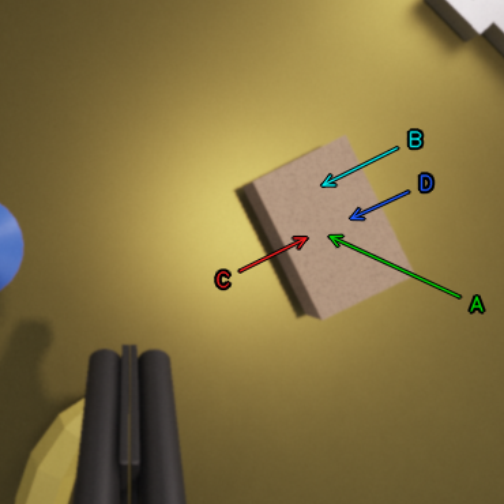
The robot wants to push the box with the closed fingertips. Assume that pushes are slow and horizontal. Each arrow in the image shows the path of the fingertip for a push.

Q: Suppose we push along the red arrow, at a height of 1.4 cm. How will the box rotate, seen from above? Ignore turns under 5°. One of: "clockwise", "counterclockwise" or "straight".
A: straight
